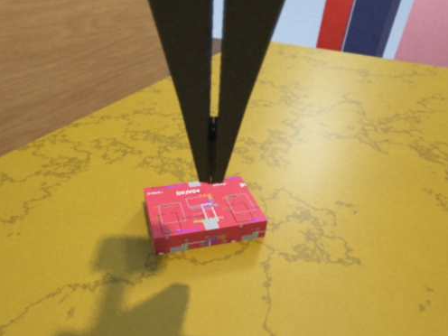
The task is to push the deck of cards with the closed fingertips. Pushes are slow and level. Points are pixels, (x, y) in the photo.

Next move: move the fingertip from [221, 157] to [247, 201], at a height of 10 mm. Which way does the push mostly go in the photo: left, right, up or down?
down

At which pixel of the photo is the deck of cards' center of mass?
[202, 211]

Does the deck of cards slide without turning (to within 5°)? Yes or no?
No
